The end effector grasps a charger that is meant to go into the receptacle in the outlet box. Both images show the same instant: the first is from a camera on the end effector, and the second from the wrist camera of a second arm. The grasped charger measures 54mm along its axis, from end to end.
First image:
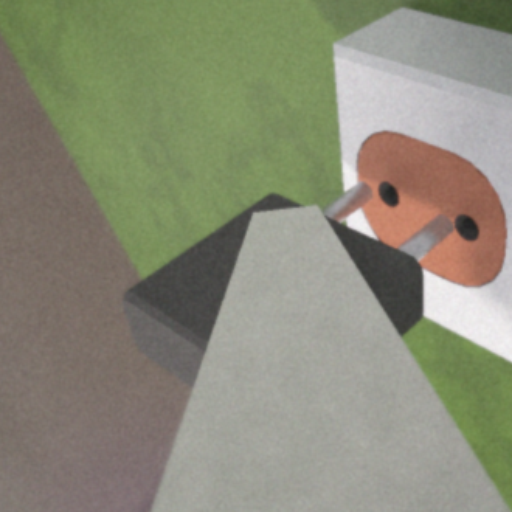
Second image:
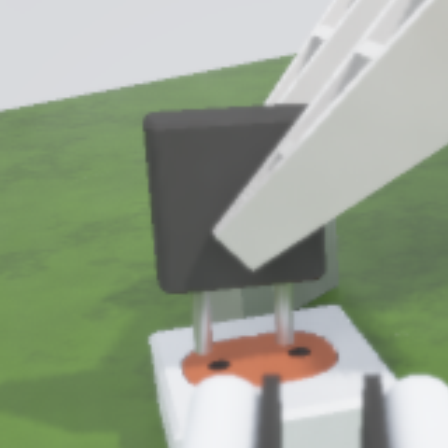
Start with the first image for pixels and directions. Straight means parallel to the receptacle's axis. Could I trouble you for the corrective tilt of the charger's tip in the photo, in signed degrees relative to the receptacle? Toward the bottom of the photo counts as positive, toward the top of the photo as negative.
+2°
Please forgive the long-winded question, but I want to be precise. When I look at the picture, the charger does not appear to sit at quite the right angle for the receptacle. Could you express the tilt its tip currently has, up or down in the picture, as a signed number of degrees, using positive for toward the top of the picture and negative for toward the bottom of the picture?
+2°
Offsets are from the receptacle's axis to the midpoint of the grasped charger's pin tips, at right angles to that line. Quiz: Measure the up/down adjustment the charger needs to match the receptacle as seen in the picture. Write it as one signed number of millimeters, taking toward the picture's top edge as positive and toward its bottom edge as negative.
-3 mm
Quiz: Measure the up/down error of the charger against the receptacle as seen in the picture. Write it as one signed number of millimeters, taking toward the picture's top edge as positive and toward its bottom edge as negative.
+3 mm
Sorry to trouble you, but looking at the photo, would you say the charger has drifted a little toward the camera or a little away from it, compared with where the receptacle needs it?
away
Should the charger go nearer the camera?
Yes
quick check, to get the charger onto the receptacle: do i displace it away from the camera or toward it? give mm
toward the camera, 1 mm
